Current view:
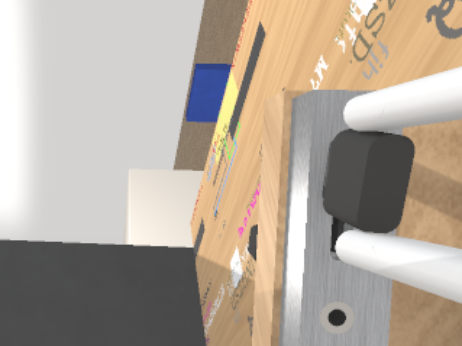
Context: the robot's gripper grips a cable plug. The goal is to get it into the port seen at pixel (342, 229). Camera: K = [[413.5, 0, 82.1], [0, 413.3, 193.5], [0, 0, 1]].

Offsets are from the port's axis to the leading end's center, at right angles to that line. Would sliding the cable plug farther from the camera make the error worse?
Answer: No
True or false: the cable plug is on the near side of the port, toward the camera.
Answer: True
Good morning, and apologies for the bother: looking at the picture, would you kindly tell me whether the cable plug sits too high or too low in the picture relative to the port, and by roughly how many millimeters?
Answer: Too high, by 18.7 mm
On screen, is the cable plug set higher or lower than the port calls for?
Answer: higher
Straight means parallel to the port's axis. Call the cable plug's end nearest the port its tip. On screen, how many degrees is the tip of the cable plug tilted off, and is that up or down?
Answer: 10°, up
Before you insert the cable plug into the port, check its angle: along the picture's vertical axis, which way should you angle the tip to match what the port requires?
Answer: Down
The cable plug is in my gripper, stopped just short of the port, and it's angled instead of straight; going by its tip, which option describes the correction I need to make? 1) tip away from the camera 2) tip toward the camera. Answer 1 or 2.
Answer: 1
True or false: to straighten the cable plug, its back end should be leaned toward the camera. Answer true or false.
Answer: true
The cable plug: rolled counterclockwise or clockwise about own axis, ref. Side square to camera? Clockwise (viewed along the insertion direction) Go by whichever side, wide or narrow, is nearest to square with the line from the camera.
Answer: Counterclockwise
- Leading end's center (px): (335,170)
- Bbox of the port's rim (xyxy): [330, 197, 354, 260]
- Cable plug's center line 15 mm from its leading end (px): (364,179)
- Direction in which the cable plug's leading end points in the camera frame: [0.06, -0.22, 0.97]
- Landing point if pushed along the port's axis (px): (329,170)
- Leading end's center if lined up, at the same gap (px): (349,230)
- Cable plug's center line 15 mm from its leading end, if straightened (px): (364,169)
